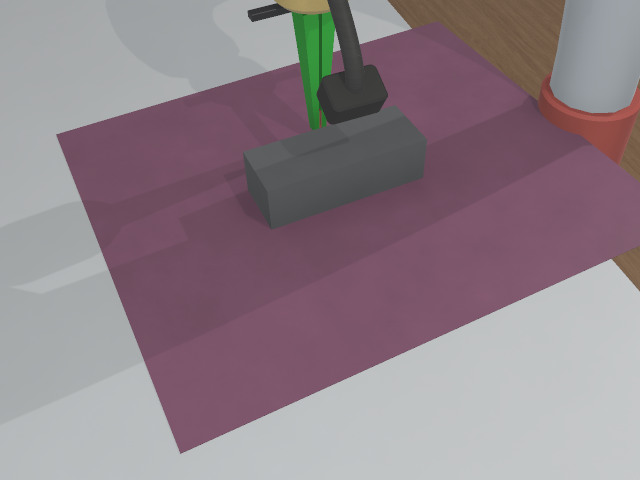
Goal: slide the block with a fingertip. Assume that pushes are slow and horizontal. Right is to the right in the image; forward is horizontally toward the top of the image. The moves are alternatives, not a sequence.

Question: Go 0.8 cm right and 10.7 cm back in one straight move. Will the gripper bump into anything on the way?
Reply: Yes.

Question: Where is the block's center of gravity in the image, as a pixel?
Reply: (335, 165)

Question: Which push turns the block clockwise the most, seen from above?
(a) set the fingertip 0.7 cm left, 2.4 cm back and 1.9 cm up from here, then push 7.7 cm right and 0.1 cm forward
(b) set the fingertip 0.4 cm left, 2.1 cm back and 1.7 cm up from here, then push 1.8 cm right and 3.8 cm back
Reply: (a)

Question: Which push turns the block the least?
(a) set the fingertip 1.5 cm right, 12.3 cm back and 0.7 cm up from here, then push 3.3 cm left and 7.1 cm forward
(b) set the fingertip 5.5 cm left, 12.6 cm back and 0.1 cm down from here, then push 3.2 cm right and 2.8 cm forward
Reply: (b)
